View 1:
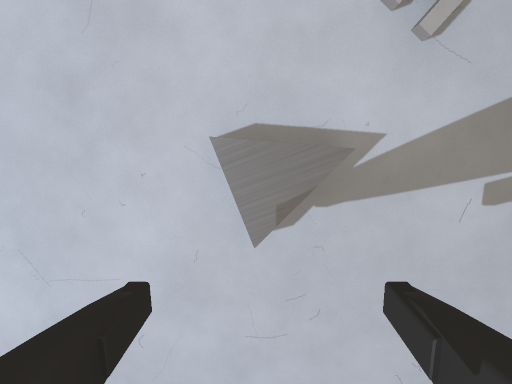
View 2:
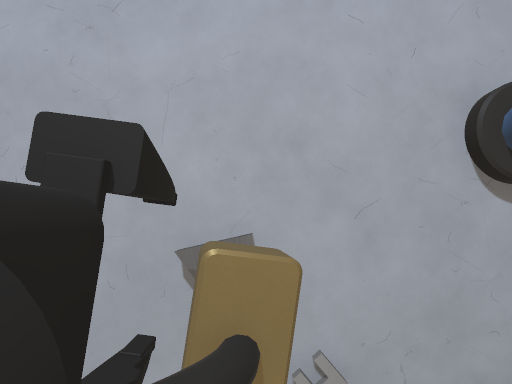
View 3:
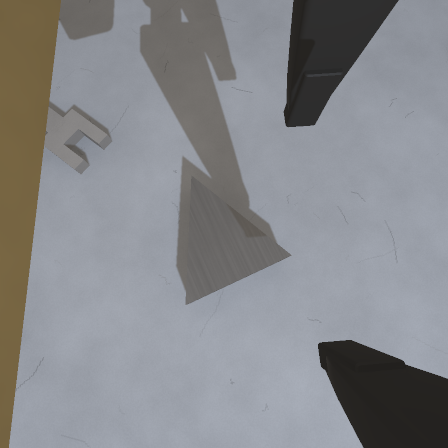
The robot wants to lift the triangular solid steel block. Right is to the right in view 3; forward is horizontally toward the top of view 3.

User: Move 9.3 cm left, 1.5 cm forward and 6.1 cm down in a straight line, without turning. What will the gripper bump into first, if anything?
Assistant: Nothing
